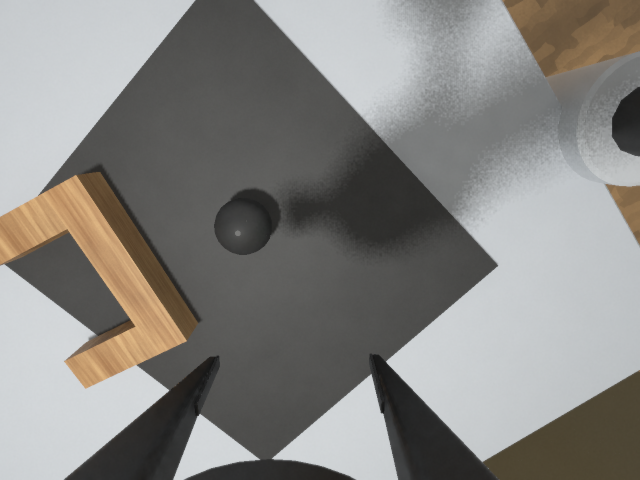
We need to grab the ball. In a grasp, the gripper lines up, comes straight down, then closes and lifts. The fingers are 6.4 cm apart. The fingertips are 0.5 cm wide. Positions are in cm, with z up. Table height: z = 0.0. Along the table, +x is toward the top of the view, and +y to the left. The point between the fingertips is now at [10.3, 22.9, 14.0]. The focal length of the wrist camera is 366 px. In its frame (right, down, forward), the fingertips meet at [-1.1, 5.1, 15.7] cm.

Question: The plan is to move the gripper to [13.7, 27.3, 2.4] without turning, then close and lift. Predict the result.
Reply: It's held firmly, and lifts cleanly.

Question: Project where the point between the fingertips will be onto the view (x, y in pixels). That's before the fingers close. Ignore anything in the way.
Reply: [239, 223]

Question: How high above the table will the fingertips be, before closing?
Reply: 2.4 cm
